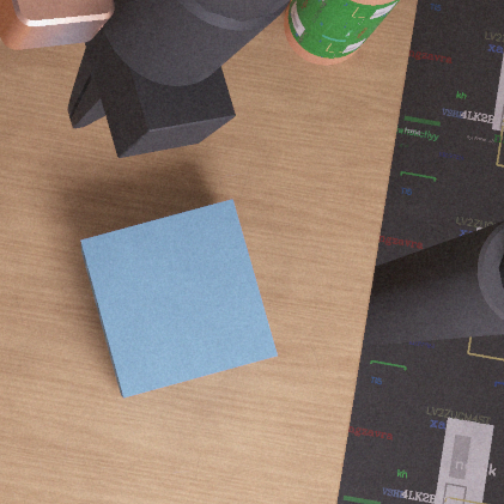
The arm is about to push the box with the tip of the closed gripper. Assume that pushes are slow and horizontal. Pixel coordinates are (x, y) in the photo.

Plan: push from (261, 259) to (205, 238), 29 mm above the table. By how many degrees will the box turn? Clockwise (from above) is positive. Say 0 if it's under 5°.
-18
